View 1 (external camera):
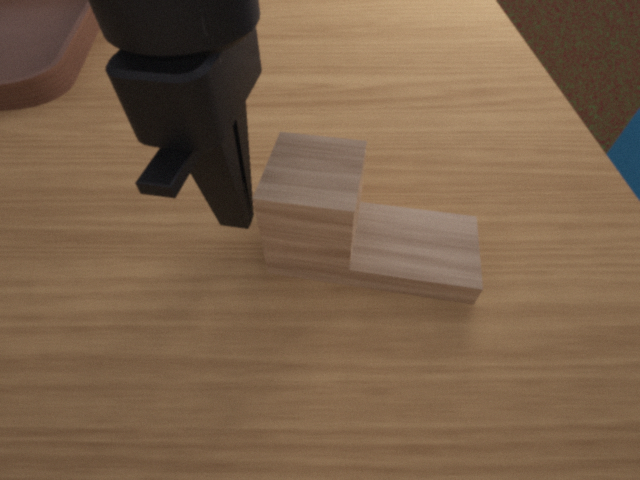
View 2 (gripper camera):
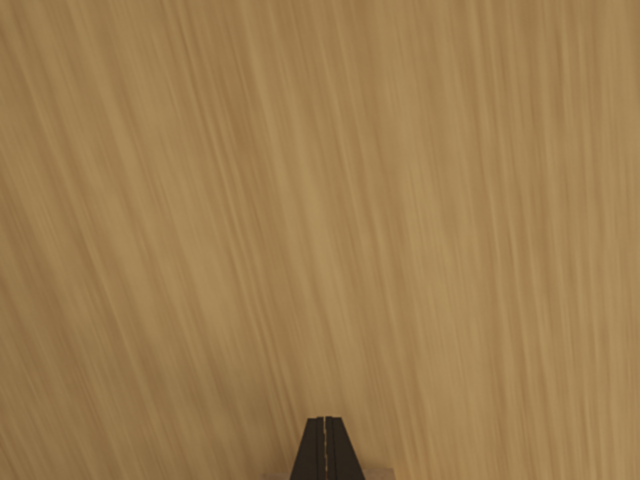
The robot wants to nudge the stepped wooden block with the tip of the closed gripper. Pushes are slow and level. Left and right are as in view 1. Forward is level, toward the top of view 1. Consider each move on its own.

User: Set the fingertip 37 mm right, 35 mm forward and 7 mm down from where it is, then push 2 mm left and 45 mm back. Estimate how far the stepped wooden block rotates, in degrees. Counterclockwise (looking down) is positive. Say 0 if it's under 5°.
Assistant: 30

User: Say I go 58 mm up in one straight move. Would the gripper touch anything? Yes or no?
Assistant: No

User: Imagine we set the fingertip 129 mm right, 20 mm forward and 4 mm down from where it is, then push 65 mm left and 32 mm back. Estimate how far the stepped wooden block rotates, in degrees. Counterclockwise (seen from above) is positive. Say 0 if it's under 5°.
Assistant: -23

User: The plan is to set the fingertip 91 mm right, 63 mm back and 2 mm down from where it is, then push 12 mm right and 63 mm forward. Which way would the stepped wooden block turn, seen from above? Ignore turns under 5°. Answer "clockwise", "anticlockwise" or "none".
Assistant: anticlockwise

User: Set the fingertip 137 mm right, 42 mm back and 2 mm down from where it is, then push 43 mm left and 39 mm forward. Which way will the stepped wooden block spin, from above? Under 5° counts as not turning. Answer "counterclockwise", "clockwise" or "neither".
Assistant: counterclockwise
